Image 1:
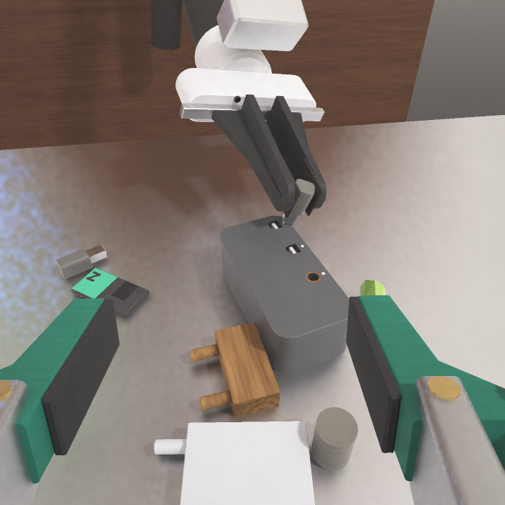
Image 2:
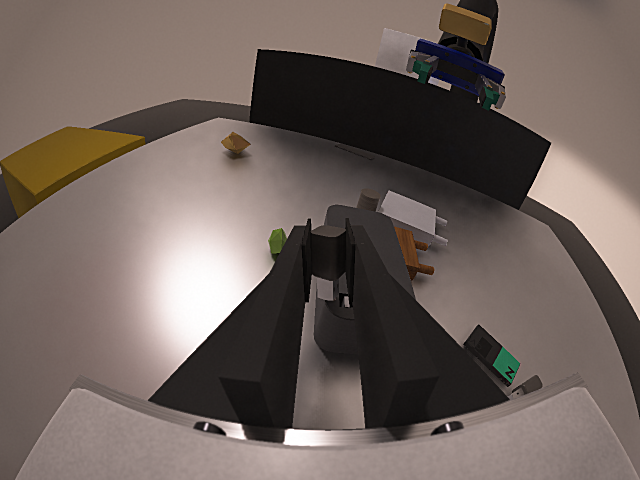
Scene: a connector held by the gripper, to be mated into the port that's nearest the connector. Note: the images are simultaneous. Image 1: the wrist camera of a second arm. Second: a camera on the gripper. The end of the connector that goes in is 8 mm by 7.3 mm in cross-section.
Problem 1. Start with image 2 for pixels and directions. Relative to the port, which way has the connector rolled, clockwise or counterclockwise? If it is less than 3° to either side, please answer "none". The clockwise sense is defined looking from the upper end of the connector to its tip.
clockwise

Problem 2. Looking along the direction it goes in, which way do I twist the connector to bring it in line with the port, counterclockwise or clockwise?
Twist it 31° counterclockwise.

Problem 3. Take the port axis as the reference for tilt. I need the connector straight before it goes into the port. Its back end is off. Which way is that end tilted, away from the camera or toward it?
Away from the camera.

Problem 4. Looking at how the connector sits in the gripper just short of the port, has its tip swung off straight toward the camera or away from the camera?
Its tip has swung 12° toward the camera.

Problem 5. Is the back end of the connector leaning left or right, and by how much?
Left, 16°
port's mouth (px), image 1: (274, 224)
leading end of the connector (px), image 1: (287, 219)
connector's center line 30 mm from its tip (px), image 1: (304, 188)
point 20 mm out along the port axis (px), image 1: (275, 200)
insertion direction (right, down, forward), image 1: [0.01, 0.75, 0.66]
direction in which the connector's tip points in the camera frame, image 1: [-0.29, 0.59, 0.75]
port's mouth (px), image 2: (347, 300)
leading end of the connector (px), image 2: (328, 295)
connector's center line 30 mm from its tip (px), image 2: (328, 234)
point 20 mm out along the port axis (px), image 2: (359, 271)
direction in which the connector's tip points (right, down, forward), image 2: [0.02, 0.93, 0.38]
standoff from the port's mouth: 1.6 mm
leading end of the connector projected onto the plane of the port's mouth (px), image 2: (328, 297)
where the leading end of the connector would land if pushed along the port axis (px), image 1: (287, 221)

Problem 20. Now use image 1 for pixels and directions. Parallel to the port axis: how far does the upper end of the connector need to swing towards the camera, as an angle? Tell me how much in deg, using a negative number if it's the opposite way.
-9
